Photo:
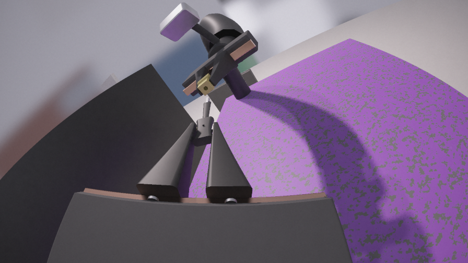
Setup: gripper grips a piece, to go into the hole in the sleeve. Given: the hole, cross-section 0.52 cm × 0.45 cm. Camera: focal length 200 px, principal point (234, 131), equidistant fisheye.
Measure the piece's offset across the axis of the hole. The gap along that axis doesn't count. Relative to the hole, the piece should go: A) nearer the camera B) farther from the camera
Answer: A

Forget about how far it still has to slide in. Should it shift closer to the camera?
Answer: Yes

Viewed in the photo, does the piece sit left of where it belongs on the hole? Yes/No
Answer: No

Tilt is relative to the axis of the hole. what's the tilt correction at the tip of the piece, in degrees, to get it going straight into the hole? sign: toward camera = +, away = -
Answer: +2°

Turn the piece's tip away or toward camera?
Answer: toward

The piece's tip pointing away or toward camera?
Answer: away
